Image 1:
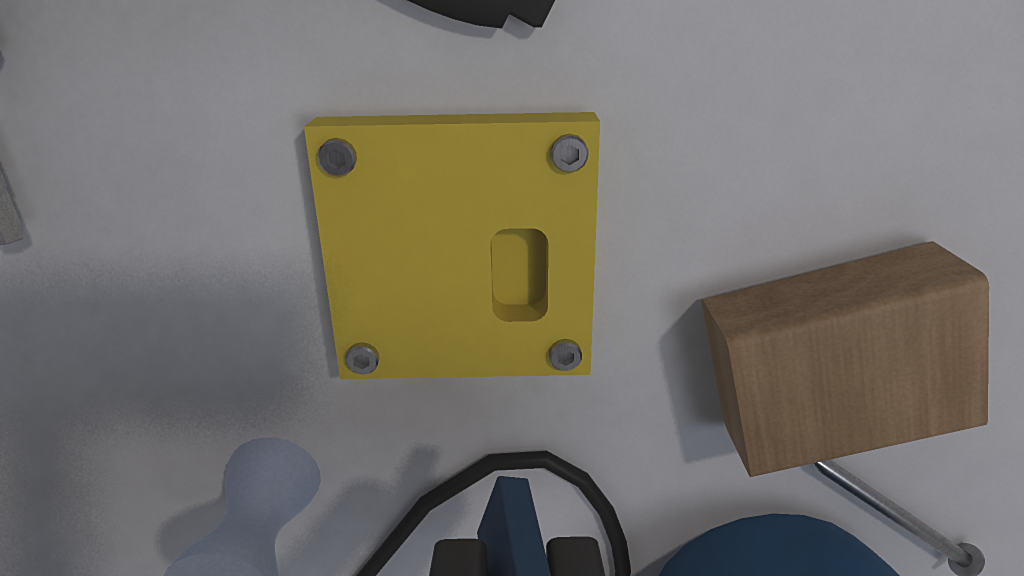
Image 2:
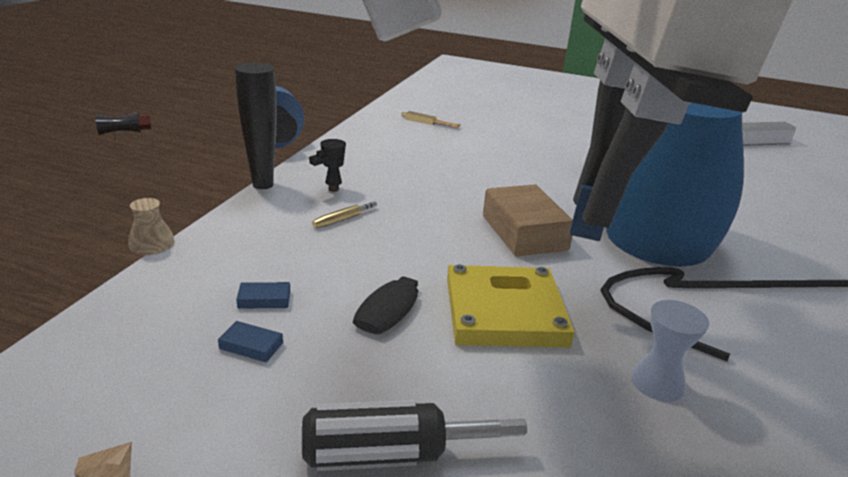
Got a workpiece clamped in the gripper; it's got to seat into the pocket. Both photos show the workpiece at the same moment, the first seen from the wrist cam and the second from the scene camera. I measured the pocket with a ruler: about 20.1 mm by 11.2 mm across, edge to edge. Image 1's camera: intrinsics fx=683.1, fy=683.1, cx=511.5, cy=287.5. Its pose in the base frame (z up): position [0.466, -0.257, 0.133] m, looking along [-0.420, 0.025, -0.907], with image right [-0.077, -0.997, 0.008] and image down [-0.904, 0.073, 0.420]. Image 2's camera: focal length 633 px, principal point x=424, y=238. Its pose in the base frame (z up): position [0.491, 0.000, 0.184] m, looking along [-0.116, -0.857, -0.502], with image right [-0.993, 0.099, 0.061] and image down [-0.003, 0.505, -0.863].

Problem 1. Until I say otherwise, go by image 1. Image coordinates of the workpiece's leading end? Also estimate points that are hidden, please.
x=501, y=504
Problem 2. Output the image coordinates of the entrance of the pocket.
x=519, y=276
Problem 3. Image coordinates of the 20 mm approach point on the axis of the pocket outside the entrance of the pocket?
x=521, y=323
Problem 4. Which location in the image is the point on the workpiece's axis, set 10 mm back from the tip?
x=510, y=551
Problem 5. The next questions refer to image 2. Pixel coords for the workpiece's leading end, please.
x=584, y=236
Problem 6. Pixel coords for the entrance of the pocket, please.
x=510, y=282
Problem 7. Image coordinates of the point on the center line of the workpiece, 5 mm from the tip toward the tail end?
x=587, y=227
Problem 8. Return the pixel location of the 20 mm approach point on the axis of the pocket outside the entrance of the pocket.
x=515, y=248
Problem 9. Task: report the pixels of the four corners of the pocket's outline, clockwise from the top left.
x=489, y=275, x=528, y=276, x=532, y=289, x=491, y=288
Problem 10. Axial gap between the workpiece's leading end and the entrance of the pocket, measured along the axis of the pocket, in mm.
29.9 mm
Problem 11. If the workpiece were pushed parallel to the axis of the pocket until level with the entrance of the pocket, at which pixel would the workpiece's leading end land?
x=573, y=288
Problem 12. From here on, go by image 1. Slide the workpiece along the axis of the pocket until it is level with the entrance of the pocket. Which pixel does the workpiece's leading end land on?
x=502, y=406
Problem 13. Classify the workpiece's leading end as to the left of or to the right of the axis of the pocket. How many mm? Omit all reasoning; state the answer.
3.9 mm left
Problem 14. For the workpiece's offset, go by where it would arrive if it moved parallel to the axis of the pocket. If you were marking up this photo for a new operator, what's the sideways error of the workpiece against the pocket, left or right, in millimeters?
Left, 3.9 mm
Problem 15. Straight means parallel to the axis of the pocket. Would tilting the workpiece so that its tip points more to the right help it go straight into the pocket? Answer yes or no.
yes
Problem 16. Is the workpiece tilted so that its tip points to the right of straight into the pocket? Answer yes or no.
no
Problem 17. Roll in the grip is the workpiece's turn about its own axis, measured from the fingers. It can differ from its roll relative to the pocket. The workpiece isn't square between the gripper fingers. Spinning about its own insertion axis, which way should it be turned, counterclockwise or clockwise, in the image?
counterclockwise
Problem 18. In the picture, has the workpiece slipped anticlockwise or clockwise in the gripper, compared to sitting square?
clockwise
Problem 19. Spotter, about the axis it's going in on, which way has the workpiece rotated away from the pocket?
Clockwise
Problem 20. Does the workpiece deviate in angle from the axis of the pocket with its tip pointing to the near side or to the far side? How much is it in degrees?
6 degrees to the near side
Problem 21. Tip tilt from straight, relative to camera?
6° toward the camera.
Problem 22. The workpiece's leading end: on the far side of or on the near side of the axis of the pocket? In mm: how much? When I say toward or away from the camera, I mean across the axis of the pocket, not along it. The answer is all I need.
30.8 mm to the far side
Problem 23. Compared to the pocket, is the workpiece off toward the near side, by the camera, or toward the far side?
Toward the far side, 30.8 mm.
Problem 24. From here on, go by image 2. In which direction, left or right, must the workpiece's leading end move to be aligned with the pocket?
Left
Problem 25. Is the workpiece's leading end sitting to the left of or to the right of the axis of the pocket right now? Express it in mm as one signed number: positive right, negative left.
30.6
